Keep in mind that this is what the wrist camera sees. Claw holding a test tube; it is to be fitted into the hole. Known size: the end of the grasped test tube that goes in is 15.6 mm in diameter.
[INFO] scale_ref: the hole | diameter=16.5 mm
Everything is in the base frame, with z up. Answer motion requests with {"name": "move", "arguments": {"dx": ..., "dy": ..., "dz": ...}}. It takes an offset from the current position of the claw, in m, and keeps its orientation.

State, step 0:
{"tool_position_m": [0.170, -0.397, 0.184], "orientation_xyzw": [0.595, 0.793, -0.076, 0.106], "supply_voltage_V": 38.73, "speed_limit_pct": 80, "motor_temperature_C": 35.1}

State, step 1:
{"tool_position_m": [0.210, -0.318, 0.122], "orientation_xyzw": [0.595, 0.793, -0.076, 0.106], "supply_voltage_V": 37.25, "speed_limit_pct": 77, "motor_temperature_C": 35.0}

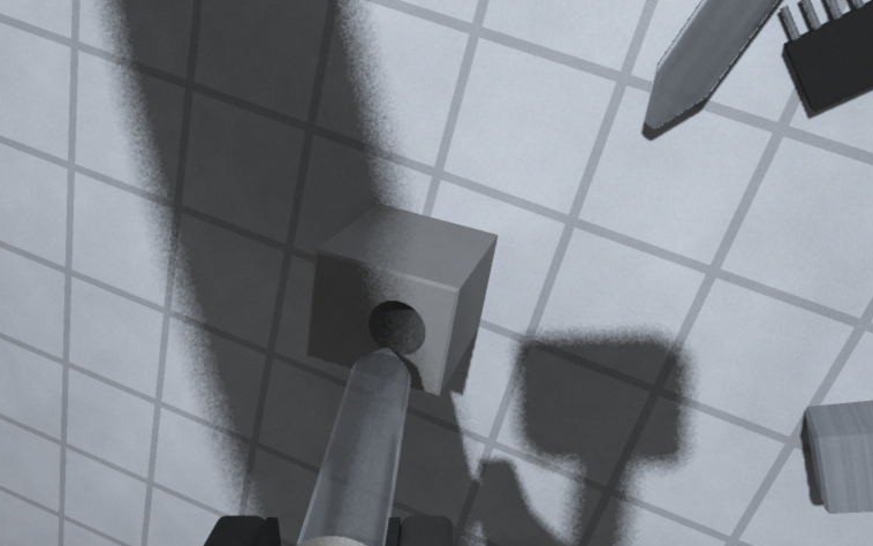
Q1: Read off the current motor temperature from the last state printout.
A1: 35.0 C

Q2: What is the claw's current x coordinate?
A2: 0.210
